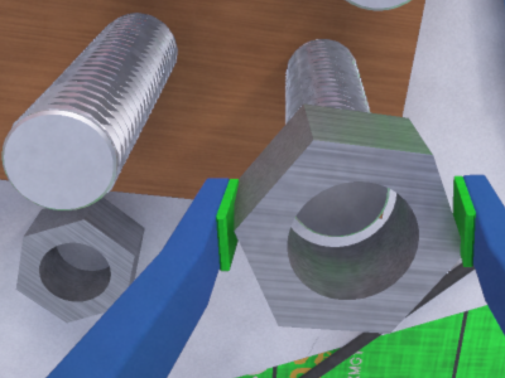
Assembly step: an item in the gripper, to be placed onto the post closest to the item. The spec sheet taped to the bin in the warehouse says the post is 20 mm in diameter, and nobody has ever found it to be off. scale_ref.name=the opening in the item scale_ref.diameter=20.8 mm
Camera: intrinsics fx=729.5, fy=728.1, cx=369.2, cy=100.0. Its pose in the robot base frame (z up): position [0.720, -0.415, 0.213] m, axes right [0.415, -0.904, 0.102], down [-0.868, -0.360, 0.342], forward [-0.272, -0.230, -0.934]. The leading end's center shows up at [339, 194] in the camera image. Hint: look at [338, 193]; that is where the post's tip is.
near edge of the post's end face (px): [332, 148]
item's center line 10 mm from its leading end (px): [347, 221]
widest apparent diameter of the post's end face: 99 px
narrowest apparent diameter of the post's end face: 87 px
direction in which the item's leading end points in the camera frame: [-0.17, -0.32, 0.93]
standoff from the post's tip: 4.4 mm
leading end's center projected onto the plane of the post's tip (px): [337, 183]

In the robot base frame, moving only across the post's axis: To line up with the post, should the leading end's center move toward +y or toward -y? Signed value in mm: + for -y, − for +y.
0.9

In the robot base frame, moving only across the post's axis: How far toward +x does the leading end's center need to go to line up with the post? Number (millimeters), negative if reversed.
-1.7

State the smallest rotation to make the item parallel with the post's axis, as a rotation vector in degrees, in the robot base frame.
[-3, -3, 0]

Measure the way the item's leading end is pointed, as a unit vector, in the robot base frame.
[-0.05, 0.06, -1.00]

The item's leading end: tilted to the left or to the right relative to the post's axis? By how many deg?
4° left

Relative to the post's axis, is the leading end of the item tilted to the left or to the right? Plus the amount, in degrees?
4° left

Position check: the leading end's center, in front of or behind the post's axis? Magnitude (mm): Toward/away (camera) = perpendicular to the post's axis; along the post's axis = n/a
1.9 mm in front
